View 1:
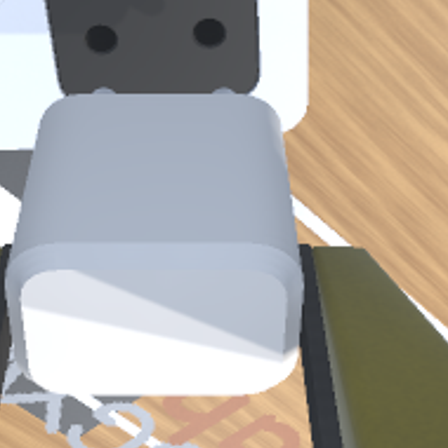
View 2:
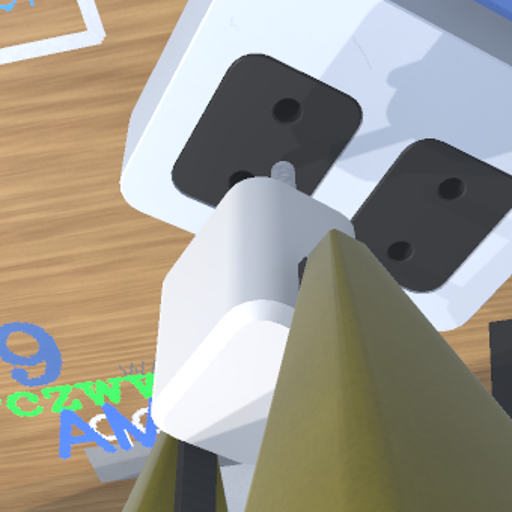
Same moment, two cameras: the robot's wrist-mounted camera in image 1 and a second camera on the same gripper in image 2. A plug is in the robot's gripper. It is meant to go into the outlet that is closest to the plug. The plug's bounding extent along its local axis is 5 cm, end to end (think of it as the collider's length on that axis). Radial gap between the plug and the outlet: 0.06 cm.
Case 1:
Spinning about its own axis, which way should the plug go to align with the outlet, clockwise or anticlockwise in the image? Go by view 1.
It should go anticlockwise.
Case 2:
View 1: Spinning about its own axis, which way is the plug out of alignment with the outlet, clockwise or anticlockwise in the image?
It's out clockwise.
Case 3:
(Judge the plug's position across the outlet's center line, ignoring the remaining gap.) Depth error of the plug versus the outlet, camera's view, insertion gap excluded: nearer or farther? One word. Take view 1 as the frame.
farther
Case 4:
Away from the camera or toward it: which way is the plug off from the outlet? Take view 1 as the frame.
away
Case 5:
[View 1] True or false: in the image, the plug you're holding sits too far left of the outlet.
False
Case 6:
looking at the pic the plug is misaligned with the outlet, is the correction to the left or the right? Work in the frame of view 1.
to the left
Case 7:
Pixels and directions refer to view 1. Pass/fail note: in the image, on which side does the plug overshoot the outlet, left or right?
Right
